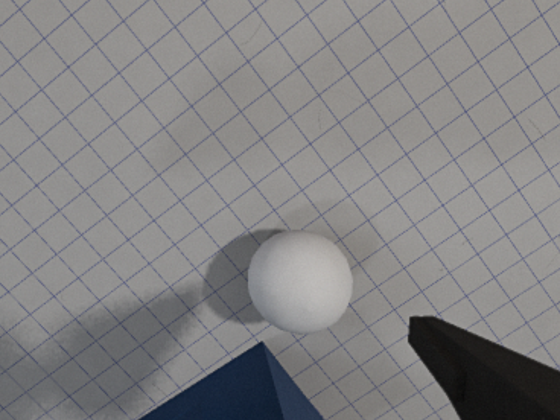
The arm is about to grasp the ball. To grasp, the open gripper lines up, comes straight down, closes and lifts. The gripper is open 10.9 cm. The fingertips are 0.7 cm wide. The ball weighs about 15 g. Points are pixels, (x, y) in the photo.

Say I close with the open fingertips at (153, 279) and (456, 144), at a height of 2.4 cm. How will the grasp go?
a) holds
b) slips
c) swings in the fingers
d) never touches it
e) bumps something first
d
